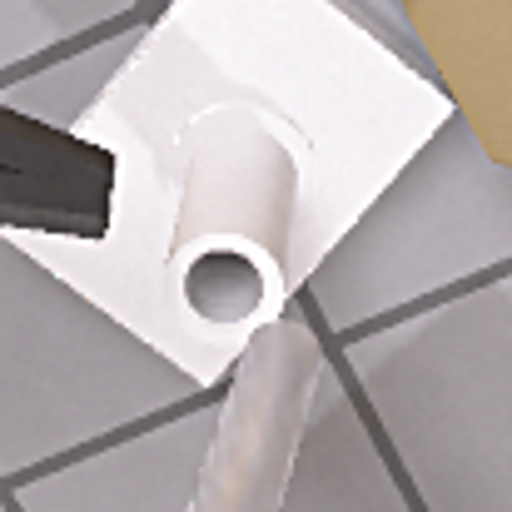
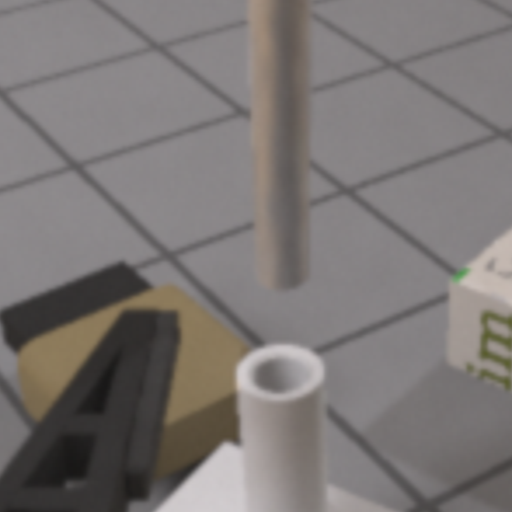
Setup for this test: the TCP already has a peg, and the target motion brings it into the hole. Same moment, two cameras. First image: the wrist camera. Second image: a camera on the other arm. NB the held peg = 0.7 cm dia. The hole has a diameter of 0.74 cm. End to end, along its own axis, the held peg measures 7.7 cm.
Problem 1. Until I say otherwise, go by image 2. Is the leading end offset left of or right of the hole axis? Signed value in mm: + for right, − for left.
0.9

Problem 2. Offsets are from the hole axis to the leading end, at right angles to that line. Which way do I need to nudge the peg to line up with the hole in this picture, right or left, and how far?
Left, 0.9 mm

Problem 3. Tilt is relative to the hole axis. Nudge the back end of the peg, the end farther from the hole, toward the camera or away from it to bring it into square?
Away from it

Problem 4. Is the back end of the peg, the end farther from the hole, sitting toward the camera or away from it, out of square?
Toward the camera

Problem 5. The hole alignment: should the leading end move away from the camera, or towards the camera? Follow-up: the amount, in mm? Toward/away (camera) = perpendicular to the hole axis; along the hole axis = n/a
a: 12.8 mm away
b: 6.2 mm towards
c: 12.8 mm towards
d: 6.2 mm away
b

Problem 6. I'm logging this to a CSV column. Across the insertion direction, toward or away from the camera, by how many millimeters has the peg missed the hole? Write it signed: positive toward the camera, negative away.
-6.2

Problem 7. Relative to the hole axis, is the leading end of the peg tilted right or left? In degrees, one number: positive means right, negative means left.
-1
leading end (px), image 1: [283, 355]
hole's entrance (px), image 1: [223, 289]
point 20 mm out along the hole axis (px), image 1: [207, 383]
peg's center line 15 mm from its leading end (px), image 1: [258, 432]
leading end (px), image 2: [282, 272]
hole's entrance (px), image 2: [280, 371]
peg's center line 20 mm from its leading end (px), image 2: [281, 142]
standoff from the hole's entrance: 11.1 mm
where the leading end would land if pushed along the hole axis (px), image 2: [285, 342]
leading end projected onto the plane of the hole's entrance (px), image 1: [289, 304]
